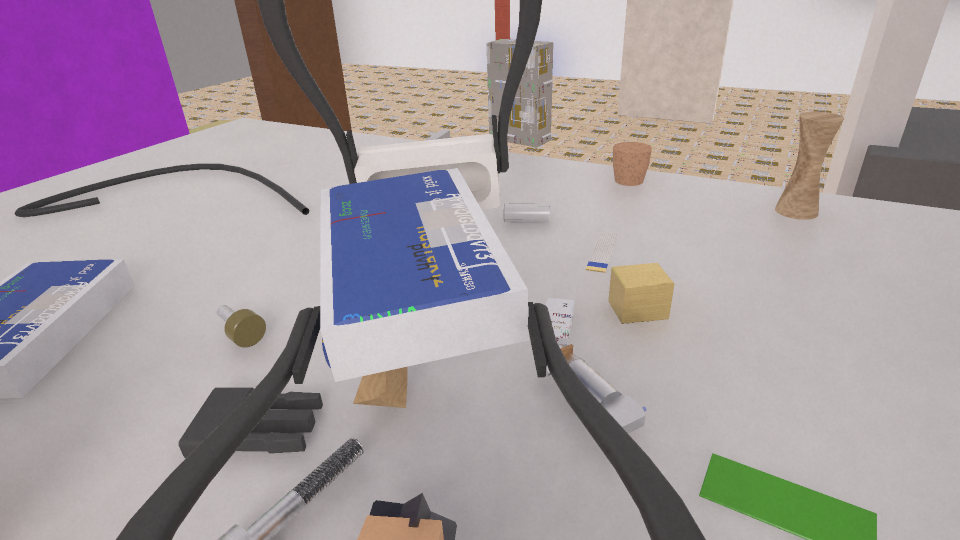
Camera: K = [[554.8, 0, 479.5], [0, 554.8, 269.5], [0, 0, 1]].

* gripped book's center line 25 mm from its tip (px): [399, 224]
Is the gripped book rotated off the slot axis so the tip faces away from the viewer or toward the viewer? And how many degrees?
3° away
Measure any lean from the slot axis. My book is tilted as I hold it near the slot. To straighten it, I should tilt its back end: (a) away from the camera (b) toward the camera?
a
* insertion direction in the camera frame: [-0.05, -0.53, 0.85]
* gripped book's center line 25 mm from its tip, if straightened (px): [387, 225]
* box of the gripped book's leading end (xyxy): [324, 171, 458, 226]
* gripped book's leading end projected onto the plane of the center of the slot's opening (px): [397, 174]
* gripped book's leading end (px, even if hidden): [392, 199]
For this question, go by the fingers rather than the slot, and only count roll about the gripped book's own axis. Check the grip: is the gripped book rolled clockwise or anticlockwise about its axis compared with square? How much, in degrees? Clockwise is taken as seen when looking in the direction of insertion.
5° anticlockwise
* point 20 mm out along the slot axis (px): [427, 205]
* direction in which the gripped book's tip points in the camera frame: [-0.24, -0.50, 0.83]
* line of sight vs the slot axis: 24°
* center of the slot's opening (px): [428, 187]
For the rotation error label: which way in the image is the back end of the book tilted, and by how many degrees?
Right, 11°
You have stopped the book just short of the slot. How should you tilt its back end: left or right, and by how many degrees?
Left, 11°
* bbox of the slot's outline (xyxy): [366, 162, 491, 212]
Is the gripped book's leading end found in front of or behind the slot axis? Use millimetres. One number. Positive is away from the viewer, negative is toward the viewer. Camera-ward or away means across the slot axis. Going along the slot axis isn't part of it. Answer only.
-4.4
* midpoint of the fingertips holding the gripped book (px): [424, 309]
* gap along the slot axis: 28.0 mm
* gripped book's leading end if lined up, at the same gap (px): [426, 213]
